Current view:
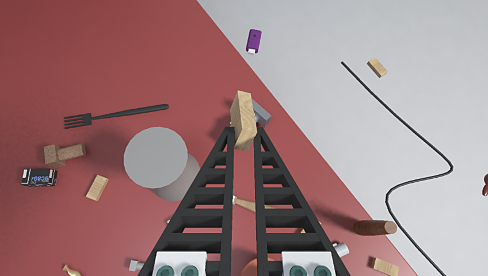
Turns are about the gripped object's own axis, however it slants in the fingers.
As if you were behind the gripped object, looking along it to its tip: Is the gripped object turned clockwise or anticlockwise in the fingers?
Clockwise

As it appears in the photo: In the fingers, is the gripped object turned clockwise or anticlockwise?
Clockwise

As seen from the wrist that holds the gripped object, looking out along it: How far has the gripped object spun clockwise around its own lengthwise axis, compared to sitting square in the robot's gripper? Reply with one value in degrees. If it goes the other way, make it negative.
19

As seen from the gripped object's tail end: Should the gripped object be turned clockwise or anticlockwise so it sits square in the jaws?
Anticlockwise
